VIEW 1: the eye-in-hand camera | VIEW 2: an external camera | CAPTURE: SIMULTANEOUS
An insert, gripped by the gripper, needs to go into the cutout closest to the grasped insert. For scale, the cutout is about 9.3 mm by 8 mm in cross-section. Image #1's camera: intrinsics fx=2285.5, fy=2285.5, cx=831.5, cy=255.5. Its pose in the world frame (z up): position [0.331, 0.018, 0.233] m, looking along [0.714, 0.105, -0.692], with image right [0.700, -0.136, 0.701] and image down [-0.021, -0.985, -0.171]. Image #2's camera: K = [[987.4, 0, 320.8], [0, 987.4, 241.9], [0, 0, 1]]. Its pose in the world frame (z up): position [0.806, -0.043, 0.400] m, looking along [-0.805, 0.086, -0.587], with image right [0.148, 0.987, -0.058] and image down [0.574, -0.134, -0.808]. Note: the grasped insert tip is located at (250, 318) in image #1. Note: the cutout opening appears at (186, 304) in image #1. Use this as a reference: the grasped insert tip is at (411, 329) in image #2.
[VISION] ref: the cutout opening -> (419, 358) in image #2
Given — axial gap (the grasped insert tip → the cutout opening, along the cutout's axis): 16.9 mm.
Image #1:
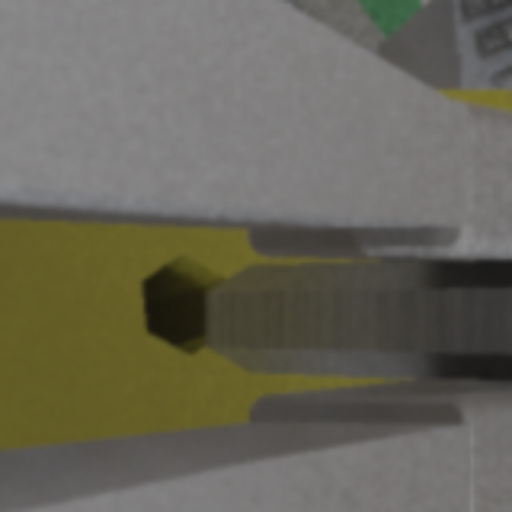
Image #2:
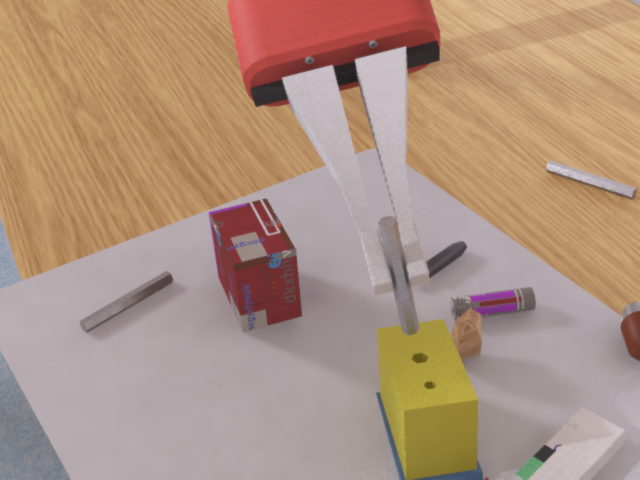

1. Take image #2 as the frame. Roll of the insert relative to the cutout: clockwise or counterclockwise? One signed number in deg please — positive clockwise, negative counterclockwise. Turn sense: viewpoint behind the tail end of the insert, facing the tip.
2.0

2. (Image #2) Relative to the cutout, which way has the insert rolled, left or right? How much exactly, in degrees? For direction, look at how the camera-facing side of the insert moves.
left, 2.0°

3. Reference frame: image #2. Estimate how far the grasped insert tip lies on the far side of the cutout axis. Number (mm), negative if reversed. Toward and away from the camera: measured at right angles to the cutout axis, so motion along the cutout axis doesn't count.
1.7

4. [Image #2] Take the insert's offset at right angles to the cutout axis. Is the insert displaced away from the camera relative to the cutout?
Yes

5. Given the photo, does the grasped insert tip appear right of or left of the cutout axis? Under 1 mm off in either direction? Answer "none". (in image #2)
left

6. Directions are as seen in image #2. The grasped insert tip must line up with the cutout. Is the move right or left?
right

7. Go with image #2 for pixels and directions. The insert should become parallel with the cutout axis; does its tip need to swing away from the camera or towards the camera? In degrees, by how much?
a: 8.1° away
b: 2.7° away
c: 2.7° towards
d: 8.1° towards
c

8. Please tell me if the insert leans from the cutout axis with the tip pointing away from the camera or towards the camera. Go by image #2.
away
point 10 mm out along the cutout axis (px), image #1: (236, 287)
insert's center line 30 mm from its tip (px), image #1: (445, 319)
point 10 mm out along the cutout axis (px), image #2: (419, 342)
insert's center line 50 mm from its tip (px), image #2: (393, 250)
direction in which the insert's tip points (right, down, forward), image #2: [0.22, 0.81, 0.54]
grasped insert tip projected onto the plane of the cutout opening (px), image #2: (411, 356)
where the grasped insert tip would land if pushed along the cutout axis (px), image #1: (164, 346)
